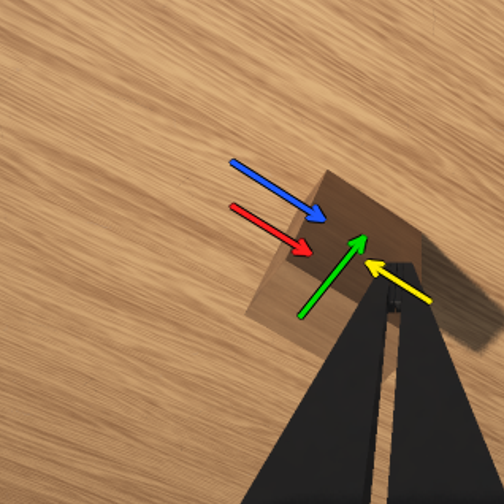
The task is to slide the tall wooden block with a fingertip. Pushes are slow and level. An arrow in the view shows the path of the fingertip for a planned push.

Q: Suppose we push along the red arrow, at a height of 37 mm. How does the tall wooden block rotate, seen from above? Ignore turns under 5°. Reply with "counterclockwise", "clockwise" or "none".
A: counterclockwise

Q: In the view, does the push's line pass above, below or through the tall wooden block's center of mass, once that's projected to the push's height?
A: Below it

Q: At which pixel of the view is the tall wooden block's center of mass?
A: (348, 265)

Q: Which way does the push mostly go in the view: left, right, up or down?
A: right

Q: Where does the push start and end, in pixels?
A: From (232, 206) to (308, 253)
